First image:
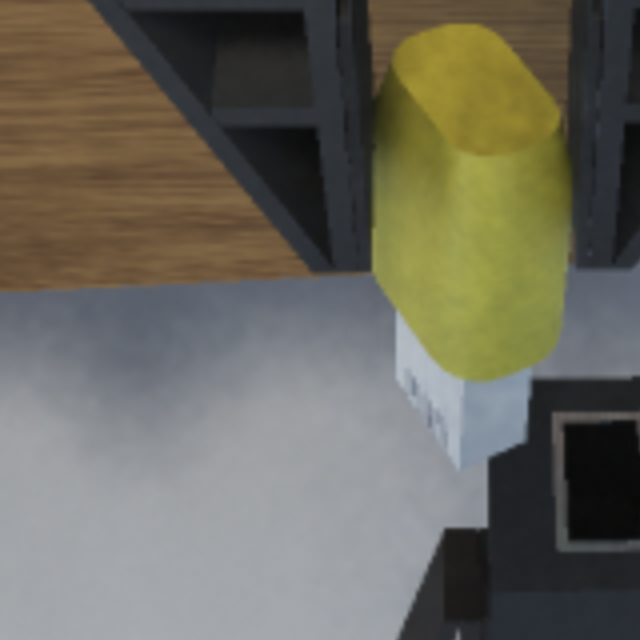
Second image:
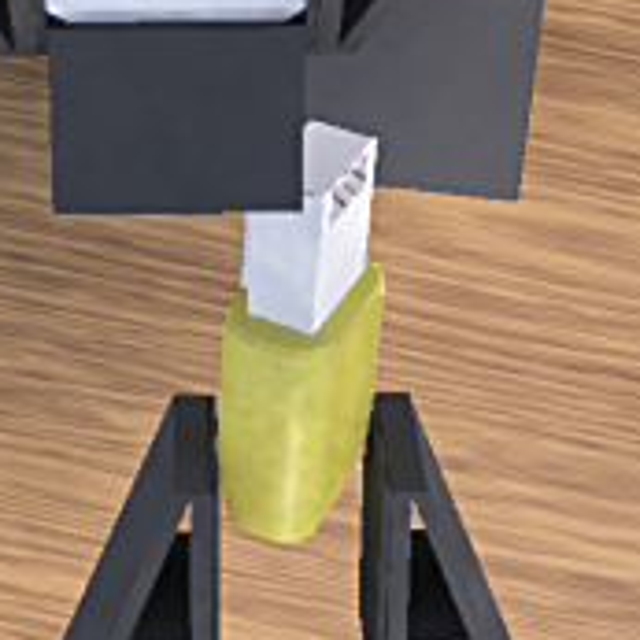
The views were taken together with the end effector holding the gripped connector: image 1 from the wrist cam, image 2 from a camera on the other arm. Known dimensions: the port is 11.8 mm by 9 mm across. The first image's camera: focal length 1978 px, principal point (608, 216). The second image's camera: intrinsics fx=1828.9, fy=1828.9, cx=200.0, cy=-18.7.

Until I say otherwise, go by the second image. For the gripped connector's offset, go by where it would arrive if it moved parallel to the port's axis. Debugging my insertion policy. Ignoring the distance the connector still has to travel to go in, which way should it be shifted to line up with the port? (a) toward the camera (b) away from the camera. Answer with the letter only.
a
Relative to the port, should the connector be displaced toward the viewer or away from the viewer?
Toward the viewer
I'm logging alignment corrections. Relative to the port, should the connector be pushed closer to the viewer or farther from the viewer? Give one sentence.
It should be pushed closer to the viewer.
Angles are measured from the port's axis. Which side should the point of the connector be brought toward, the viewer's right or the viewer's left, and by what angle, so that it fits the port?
The viewer's left, 3°
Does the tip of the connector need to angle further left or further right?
Further left
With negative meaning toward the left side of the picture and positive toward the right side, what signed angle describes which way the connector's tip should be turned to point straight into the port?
-3°
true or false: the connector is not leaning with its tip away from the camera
true
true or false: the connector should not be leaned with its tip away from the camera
false
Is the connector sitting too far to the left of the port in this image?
No
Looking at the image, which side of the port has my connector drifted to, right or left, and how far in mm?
Right, 12.3 mm
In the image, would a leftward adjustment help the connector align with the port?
Yes
